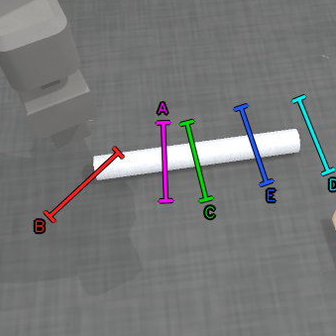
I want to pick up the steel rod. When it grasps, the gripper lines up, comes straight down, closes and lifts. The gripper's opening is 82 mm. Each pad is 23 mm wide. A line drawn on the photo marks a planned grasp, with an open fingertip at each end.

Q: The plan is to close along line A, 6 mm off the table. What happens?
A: It's held firmly, and lifts cleanly.
